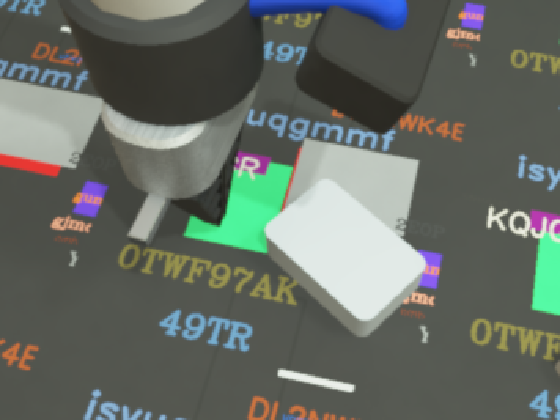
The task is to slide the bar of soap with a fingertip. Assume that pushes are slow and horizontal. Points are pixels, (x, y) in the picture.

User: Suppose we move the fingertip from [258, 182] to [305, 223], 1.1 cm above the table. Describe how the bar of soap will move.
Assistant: It slides along with almost no turn.
